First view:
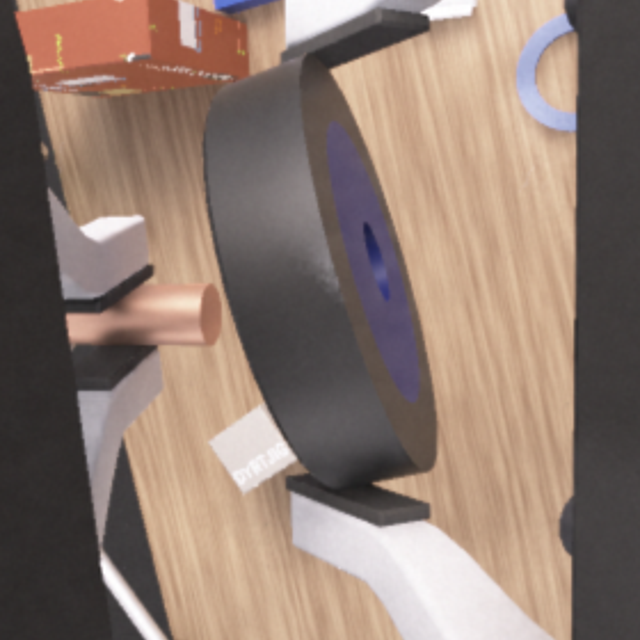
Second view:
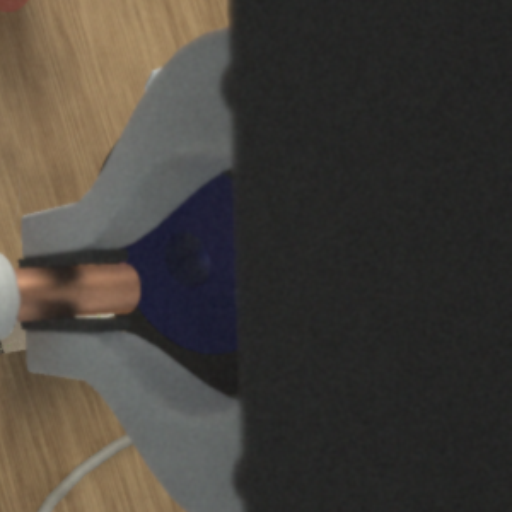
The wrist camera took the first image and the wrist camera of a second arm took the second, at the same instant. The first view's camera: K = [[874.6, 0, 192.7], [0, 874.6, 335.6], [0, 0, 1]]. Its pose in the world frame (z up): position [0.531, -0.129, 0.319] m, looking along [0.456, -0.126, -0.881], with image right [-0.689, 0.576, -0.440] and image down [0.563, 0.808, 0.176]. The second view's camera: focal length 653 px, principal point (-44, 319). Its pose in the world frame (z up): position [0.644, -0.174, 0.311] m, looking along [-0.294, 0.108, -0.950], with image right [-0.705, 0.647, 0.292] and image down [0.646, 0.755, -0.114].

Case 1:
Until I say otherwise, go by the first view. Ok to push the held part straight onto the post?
Not yet. Tilt the held part's back end 15 degrees toward the bottom of the picture, pivoting on its leading end. Move the held part 3.7 mm toward the bottom of the picture and 3.3 mm away from the viewer. Then push it straight on.
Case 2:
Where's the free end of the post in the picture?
(211, 314)
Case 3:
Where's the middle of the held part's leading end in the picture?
(289, 287)
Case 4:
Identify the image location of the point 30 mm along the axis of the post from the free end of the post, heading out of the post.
(429, 314)
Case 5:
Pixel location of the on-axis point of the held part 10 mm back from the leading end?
(362, 265)
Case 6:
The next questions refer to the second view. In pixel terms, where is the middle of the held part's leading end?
(186, 260)
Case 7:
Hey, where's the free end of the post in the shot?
(124, 288)
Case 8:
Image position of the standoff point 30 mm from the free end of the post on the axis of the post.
(251, 280)
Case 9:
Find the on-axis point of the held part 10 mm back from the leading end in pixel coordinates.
(223, 245)
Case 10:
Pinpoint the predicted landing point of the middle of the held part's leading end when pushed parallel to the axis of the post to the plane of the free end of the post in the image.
(130, 262)
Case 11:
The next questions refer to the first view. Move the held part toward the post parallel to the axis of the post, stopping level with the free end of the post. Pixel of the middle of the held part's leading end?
(202, 288)
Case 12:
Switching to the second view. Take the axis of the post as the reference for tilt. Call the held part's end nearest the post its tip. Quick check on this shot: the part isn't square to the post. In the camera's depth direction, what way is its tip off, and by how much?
Toward the camera, 5°
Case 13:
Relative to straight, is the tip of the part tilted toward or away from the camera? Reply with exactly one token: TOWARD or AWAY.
TOWARD
